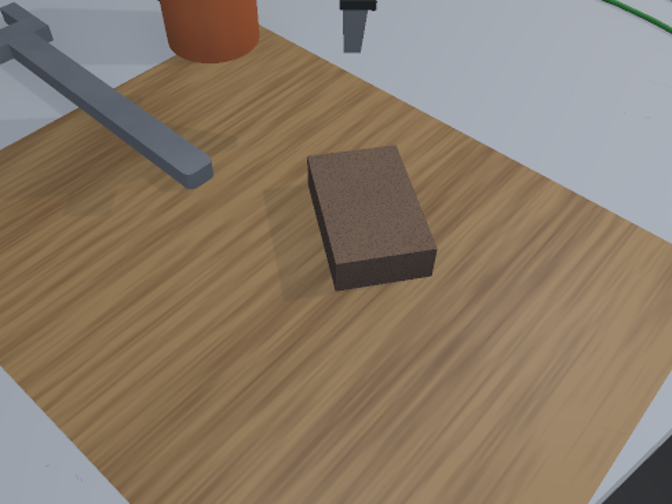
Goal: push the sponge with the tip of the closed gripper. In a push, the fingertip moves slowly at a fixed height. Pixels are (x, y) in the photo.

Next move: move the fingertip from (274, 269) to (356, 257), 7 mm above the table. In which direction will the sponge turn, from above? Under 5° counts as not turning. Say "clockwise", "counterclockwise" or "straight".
counterclockwise
